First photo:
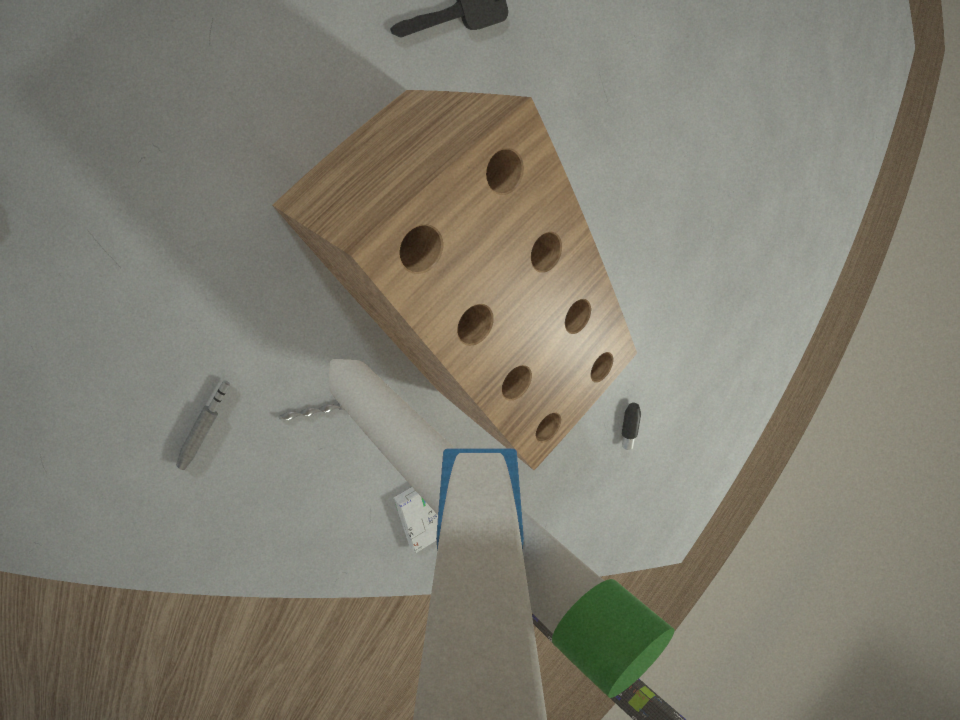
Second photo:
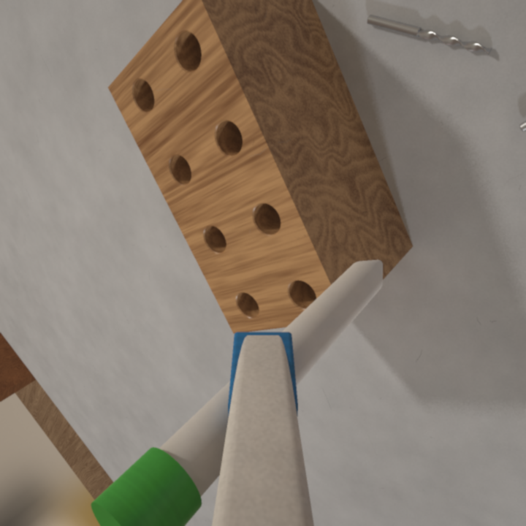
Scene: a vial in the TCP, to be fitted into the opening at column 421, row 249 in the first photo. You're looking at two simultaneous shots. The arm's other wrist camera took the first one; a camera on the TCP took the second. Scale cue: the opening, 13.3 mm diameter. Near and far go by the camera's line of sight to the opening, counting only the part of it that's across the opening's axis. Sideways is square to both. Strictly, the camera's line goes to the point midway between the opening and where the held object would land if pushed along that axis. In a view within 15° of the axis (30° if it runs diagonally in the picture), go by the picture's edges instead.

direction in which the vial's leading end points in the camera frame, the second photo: [0.59, -0.42, 0.69]
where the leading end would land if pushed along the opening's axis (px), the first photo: x=334, y=363
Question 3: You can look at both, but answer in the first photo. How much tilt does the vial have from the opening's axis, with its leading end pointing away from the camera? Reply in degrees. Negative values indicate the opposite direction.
0
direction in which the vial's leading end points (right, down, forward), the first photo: [-0.59, -0.41, 0.69]
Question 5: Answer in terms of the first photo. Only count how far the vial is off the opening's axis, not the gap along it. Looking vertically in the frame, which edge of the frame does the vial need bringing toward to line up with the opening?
The top edge
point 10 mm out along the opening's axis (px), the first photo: x=441, y=259
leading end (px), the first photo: x=334, y=363
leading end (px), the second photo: x=378, y=263
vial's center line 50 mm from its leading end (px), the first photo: x=431, y=465
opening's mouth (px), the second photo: x=301, y=295
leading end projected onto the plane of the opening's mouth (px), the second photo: x=378, y=263
